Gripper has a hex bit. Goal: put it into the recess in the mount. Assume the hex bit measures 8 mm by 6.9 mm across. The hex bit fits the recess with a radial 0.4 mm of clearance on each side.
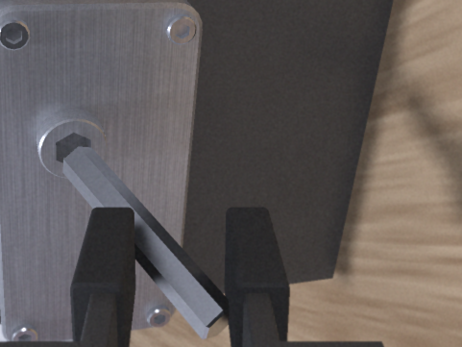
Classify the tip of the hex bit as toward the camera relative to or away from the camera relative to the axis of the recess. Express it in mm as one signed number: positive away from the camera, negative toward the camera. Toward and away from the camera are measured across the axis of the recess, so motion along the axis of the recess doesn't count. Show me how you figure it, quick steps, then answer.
Tip at (76, 158), recess at (73, 150)
Gap along the axis ≈ 3.7 mm
Pushed straight in, it lands at (73, 149)
Its miss has a component of 0.2 px toward the camera
Scale that way ≈ 3.95 px/mm
Offset = 0.2 / 3.95 = 0.1 mm
Answer: -0.1

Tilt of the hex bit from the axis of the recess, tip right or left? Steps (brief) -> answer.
Tip at (76, 158)
30 mm back along its center line: (160, 256)
If it were straight, that would be at (100, 245)
The difference has a component of 57.4 px right
At about 5.53 px/mm, that's 57.4 / 5.53 = 10.4 mm
Its back end leans asin(10.4 / 30) = 20° that way, so its tip points left
Answer: left

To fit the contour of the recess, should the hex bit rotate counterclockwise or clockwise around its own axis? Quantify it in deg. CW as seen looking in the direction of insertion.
3 deg clockwise

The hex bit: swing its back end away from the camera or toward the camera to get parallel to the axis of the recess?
toward

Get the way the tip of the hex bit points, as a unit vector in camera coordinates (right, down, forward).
[-0.61, -0.58, 0.54]

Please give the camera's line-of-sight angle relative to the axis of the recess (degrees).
31
